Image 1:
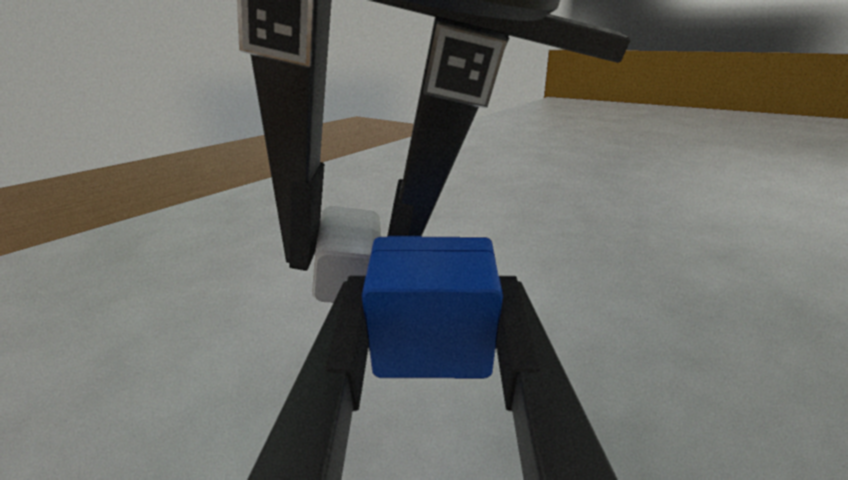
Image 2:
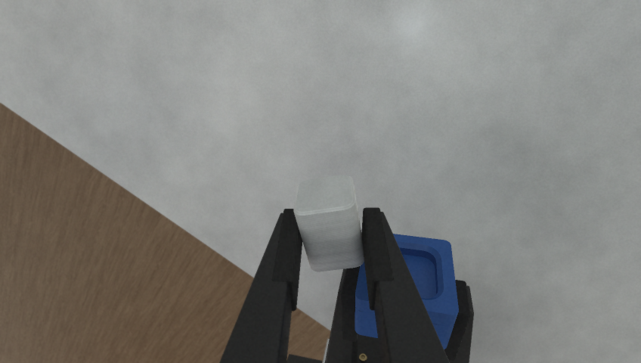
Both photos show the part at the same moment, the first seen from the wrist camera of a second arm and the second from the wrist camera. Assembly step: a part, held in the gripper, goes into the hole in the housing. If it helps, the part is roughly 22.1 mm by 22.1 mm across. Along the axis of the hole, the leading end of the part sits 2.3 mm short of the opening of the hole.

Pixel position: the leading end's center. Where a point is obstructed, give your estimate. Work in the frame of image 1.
(347, 281)
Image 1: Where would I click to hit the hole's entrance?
(432, 282)
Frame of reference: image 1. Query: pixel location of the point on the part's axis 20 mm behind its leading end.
(348, 246)
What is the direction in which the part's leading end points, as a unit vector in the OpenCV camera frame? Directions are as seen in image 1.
[0.13, 0.57, -0.81]
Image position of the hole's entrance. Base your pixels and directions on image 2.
(406, 267)
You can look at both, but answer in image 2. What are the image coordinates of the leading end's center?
(337, 250)
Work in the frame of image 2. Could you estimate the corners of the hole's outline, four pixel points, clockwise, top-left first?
(378, 241), (436, 249), (439, 297), (373, 287)
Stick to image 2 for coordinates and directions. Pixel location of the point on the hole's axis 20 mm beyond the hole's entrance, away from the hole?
(411, 230)
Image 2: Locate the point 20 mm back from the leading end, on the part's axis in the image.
(328, 213)
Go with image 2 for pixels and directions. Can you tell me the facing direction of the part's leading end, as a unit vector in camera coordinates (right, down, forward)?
[0.18, 0.82, 0.54]
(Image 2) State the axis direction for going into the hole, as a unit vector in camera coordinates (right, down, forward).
[0.04, 0.81, 0.58]
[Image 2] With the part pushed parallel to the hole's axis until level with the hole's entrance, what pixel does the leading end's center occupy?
(337, 254)
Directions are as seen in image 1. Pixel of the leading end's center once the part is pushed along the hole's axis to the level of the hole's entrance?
(345, 285)
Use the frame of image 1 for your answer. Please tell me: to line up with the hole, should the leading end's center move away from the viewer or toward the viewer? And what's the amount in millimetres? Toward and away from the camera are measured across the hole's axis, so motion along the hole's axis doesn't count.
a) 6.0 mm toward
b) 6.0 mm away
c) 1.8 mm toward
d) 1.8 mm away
a
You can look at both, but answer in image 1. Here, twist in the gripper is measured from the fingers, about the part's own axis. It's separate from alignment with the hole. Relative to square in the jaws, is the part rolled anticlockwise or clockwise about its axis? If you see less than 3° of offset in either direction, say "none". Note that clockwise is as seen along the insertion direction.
none
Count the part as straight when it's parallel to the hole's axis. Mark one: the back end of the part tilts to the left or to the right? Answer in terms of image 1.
left
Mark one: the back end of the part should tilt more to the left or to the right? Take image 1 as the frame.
right
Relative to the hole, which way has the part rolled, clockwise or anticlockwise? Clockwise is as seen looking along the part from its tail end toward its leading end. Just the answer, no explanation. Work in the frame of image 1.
anticlockwise
